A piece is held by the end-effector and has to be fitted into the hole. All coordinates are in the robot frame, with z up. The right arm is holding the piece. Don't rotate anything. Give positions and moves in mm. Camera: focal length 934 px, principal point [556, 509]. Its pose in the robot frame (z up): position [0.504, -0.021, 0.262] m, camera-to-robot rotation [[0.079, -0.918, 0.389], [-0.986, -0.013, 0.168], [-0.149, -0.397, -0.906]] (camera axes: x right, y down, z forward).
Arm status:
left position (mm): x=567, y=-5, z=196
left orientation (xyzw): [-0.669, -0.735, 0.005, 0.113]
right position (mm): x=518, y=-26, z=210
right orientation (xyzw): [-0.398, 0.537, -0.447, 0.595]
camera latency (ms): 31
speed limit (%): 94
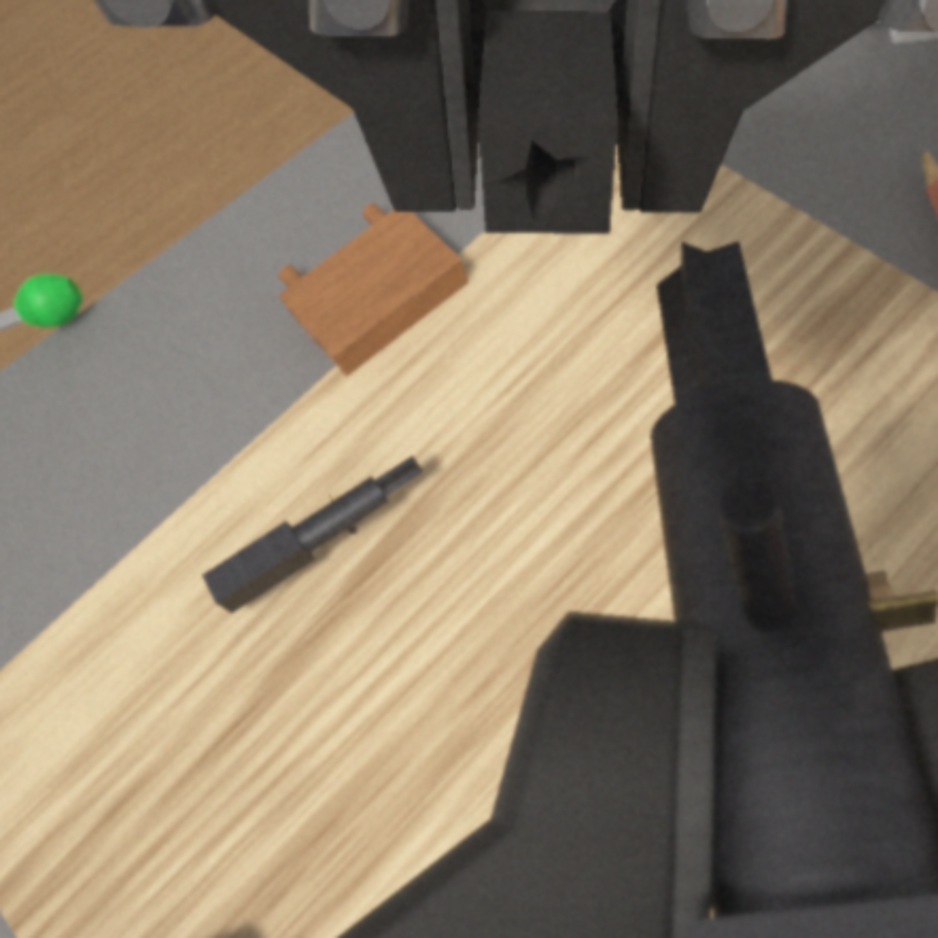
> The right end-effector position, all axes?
x=518, y=-26, z=210
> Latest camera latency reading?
31 ms
